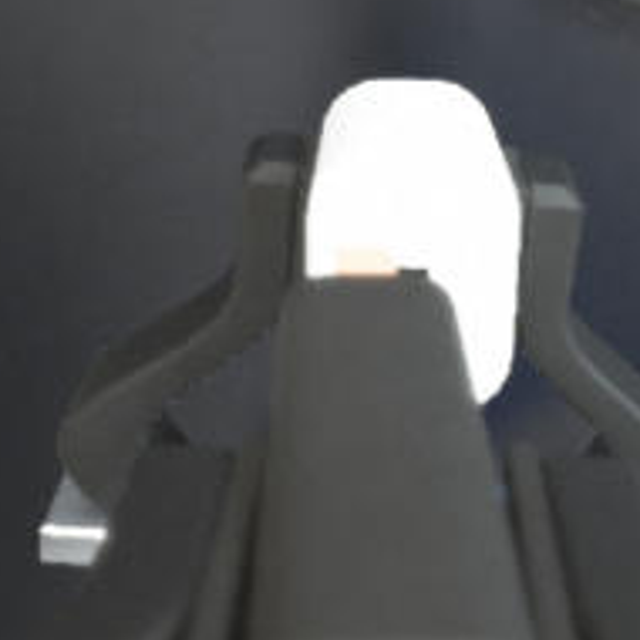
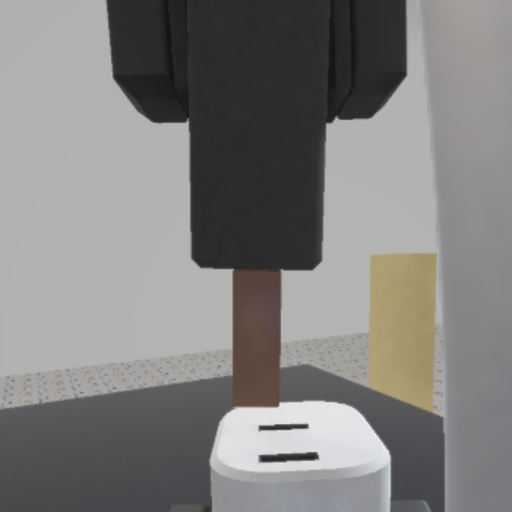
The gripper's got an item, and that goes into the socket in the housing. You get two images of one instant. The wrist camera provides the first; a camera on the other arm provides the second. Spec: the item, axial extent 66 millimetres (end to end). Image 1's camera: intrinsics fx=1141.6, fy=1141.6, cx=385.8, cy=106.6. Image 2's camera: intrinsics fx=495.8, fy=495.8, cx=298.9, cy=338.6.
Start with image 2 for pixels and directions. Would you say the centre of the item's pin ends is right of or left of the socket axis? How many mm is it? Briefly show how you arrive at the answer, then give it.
Tip at [256, 394], socket at [285, 440]
Gap along the axis ≈ 5.4 mm
Pushed straight in, it lands at [257, 429]
Its miss has a component of 27.8 px left
Scale that way ≈ 6.92 px/mm
Offset = 27.8 / 6.92 = 4.0 mm
So: left, 4.0 mm
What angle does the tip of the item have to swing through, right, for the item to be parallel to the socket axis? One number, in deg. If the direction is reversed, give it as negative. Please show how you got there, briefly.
Tip at [256, 394]
50 mm back along its center line: [259, 27]
If it were straight, that would be at [244, 33]
The difference has a component of 15.3 px right
At about 7.52 px/mm, that's 15.3 / 7.52 = 2.0 mm
Its back end leans asin(2.0 / 50) = 2° that way, so its tip points left
So: 2
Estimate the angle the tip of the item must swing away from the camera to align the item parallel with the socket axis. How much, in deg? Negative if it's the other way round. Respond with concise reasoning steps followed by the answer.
If it were straight, the item would be seen about 76° from end-on
It's seen about 74° from end-on
Its back end leans 76 - 74 = 2° closer to the camera, so its tip points farther from the camera
So: -2
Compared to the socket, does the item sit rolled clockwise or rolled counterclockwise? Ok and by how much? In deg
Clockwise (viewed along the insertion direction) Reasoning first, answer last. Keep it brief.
Across its tip, its midline runs from [235, 394] to [277, 394]
Matched to the socket, that would run from [235, 394] to [277, 394]
So it's rolled about 0°
So: 0°
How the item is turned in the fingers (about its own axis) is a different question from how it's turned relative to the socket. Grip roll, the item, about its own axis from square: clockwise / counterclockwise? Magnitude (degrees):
0°
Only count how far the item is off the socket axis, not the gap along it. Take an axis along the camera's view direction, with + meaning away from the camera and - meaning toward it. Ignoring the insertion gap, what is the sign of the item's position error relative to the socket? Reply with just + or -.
+
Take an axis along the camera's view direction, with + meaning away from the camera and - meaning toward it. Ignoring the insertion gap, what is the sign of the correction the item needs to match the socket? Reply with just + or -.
-
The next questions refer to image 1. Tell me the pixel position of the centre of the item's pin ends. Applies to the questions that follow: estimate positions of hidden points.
[361, 302]
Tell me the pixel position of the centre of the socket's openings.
[395, 328]
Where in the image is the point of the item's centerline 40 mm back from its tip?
[375, 537]
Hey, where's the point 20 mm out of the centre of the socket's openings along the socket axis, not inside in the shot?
[398, 415]
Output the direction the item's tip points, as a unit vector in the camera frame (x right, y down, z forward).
[-0.05, -0.29, 0.96]
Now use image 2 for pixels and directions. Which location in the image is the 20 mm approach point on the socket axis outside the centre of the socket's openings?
[282, 297]
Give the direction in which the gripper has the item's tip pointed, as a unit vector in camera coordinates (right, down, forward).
[-0.02, 0.99, 0.17]
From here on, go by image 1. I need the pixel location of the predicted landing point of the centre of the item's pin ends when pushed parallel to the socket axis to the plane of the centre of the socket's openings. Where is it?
[362, 283]
